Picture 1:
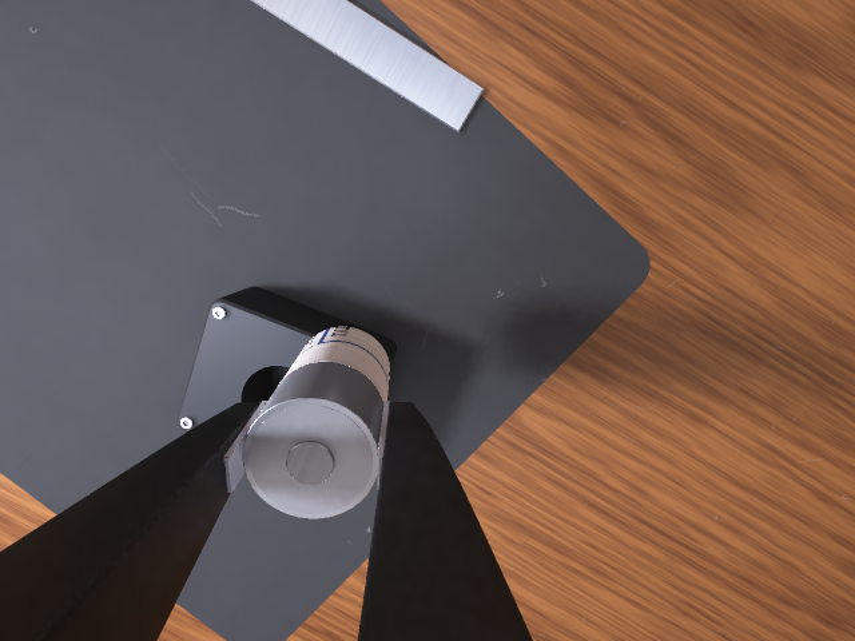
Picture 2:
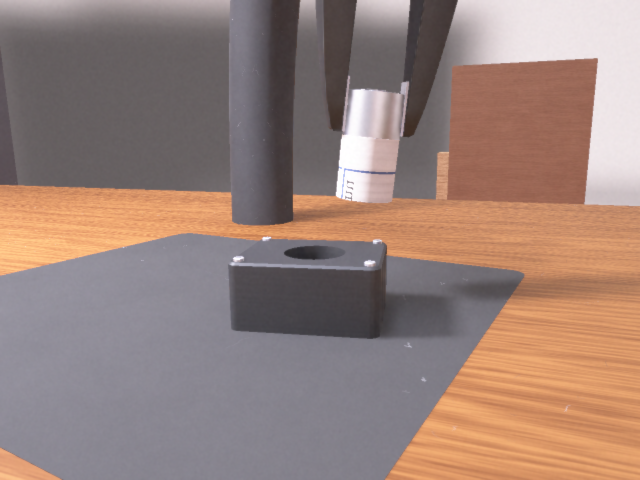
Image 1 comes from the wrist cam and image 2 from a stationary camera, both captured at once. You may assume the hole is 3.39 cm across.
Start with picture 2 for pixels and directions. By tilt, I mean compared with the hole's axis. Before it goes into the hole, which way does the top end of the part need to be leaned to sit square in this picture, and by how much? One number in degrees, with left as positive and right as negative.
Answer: 6°
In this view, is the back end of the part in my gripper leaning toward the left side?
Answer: No
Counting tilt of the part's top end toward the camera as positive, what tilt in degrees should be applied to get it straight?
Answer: -2°
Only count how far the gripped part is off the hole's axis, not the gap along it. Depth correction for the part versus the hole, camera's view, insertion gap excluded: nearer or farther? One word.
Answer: nearer
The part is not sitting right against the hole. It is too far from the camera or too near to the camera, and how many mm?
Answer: Too far from the camera, by 31.3 mm.
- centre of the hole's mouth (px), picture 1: (280, 403)
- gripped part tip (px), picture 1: (344, 370)
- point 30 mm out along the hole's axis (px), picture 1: (251, 434)
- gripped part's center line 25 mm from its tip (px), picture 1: (334, 399)
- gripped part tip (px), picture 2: (364, 198)
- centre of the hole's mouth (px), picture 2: (314, 252)
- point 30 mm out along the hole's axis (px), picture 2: (314, 197)
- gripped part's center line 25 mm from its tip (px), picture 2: (368, 156)
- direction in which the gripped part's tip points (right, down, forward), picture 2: [-0.09, 0.97, 0.23]
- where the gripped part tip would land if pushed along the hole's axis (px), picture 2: (363, 240)
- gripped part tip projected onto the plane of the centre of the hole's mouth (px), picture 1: (358, 350)
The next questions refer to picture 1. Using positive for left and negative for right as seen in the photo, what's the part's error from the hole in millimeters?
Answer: -34.5 mm
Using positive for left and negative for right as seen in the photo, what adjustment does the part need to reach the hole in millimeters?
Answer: +34.5 mm
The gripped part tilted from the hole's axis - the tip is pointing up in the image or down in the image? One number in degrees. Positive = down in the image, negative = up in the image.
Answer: -3
